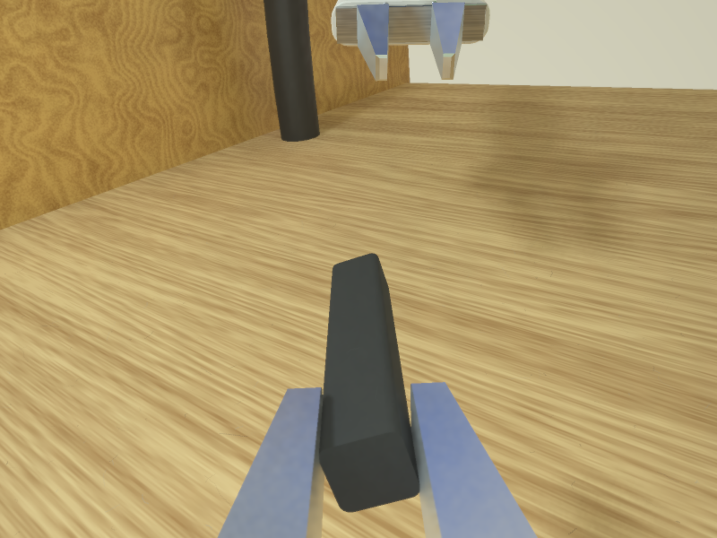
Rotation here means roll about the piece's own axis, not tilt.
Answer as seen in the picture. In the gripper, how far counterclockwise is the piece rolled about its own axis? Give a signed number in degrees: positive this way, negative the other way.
15.5
